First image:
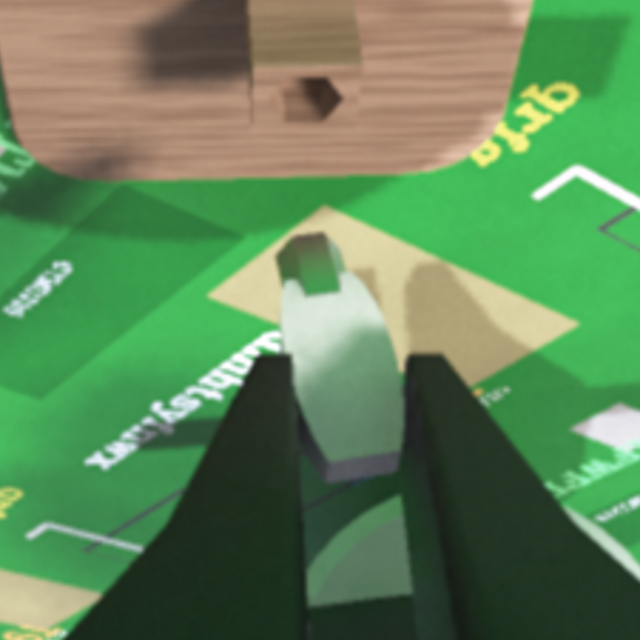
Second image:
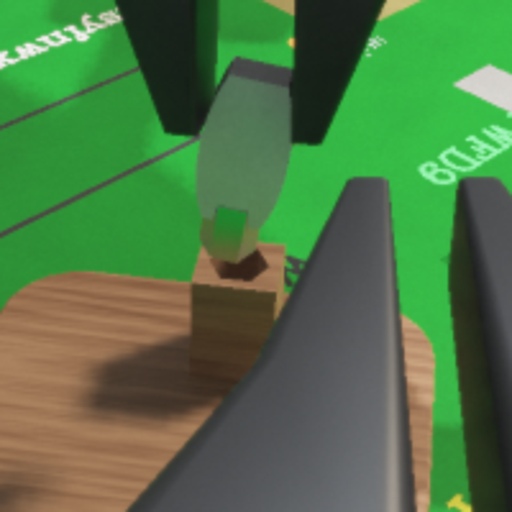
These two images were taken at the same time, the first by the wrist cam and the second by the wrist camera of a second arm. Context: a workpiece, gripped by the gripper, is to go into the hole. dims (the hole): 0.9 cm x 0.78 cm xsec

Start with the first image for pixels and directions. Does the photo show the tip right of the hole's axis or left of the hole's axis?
Left
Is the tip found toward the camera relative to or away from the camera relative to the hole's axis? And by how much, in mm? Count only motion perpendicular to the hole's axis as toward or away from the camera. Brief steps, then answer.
The first image: tip at (306, 249), hole at (305, 100)
The second image: tip at (226, 245), hole at (239, 263)
Let g be the gap along the axis, d the offset away from the first image's camera, and s the offset to the right in the first image
s ≈ -1.4 mm
In the first image it looks 17.3 mm out along the axis: 0.74 g + 0.67 d = 17.3
In the second image it looks 2.3 mm out along the axis: 0.79 g - 0.61 d - 0.02 s = 2.3
Solving: g = 12.3 mm, d = 12.2 mm
Final answer: Away, 12.2 mm
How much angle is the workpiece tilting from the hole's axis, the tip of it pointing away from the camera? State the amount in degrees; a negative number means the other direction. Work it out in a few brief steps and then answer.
If it were straight, the workpiece would be seen about 55° from end-on
It's seen about 56° from end-on
Its back end leans 56 - 55 = 1° away from the camera, so its tip points toward the camera
Final answer: -1
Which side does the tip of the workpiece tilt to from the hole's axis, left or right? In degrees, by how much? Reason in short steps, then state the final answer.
Tip at (306, 249)
20 mm back along its center line: (345, 400)
If it were straight, that would be at (320, 402)
The difference has a component of 25.8 px right
At about 9.34 px/mm, that's 25.8 / 9.34 = 2.8 mm
Its back end leans asin(2.8 / 20) = 8° that way, so its tip points left
Final answer: Left, 8°
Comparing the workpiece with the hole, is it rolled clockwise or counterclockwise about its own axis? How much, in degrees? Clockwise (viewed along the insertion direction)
0°
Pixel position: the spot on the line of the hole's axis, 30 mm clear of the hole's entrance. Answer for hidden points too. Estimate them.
(326, 321)
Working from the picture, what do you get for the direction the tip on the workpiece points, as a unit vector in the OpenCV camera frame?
[-0.17, -0.77, 0.62]
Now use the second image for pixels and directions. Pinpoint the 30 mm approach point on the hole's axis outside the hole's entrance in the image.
(244, 87)
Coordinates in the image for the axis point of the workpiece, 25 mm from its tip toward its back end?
(257, 90)
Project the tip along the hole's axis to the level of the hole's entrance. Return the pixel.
(224, 317)
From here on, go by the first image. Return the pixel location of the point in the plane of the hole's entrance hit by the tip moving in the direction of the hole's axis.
(299, 167)
